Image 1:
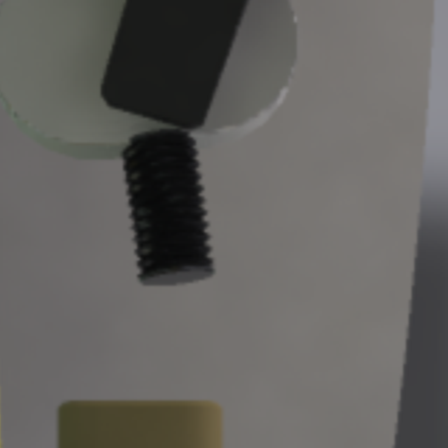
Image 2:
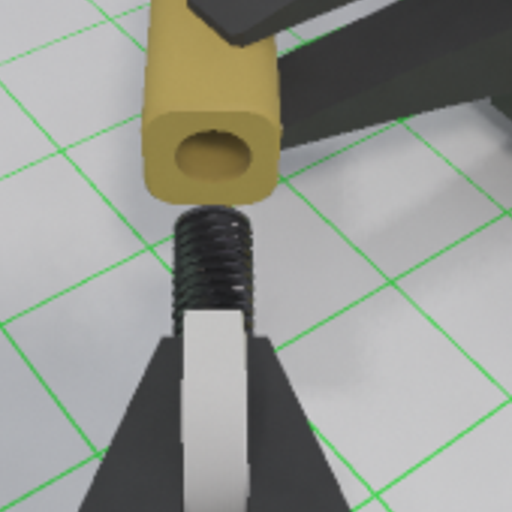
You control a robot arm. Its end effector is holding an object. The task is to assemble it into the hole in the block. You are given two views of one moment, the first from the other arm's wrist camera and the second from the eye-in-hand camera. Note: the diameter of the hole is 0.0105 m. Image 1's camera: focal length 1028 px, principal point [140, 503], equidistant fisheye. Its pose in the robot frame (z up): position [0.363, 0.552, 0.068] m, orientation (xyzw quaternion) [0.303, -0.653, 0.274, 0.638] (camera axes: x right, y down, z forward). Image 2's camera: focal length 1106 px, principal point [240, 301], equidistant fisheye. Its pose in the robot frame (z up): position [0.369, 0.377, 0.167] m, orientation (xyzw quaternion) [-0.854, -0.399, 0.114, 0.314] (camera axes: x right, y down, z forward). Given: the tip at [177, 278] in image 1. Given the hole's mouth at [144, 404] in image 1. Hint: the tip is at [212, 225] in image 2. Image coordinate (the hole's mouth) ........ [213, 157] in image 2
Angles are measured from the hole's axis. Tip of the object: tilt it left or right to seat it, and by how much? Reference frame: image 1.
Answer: Left by 7°
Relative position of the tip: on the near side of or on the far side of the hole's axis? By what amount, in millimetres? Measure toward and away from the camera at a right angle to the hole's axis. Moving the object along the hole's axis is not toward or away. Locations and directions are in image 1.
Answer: Far side, 0.1 mm
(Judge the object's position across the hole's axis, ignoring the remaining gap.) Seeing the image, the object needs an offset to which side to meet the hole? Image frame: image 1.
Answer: The left
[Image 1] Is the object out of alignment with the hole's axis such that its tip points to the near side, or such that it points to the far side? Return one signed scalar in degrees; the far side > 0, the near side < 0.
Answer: +1
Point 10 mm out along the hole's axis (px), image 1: [144, 324]
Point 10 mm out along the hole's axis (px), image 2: [212, 212]
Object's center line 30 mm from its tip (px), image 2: [214, 451]
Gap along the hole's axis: 15.8 mm
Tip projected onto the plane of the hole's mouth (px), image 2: [213, 136]
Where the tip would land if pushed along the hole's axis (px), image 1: [177, 404]
